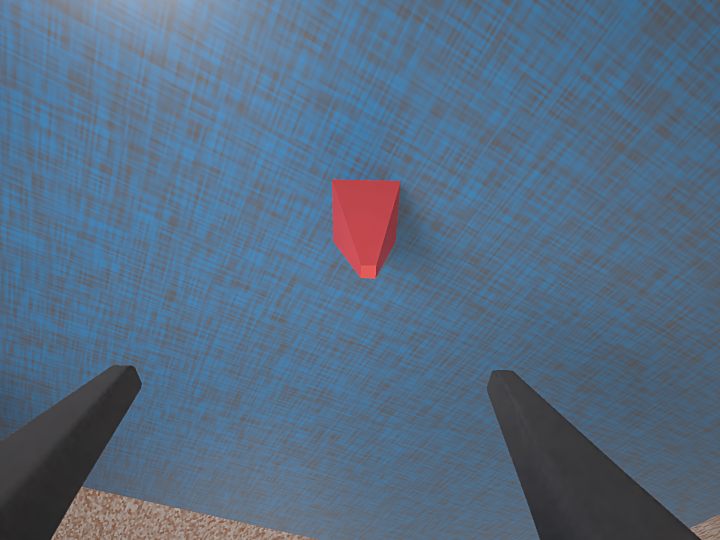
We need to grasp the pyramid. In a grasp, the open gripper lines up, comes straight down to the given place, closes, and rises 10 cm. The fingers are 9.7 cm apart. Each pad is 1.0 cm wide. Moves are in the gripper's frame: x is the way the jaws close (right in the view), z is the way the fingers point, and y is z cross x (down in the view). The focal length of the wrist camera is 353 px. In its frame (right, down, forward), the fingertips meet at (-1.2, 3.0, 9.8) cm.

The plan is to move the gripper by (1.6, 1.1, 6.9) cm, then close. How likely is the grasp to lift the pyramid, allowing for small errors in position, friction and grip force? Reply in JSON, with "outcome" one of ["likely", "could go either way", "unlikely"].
{"outcome": "could go either way"}

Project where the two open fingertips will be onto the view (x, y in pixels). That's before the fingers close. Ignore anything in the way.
(261, 276) and (471, 280)

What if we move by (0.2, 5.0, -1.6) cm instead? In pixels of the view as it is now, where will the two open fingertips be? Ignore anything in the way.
(168, 528) and (478, 530)

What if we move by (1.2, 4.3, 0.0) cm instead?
(213, 464) and (497, 466)
